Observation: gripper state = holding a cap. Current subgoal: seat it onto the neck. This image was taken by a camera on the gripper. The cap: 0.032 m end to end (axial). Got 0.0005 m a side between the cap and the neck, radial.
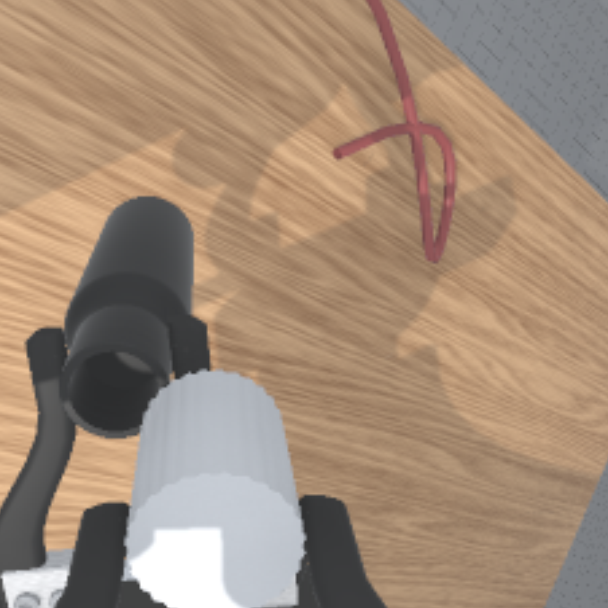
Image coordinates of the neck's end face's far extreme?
(111, 437)

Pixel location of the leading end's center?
(212, 432)

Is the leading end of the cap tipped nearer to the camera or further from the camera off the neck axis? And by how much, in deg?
0.0°

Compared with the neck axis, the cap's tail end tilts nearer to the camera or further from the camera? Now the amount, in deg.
0.0°

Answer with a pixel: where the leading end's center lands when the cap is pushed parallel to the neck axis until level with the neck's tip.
(212, 429)

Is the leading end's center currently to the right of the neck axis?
yes

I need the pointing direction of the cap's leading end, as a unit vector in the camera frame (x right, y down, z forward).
[-0.03, -0.34, 0.94]

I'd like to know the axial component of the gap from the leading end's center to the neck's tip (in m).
0.001 m

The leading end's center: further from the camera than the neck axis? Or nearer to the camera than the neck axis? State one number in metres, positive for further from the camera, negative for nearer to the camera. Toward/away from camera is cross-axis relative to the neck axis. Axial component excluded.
0.007

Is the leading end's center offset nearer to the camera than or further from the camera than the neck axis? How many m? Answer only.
further, 0.007 m

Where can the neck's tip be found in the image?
(114, 392)
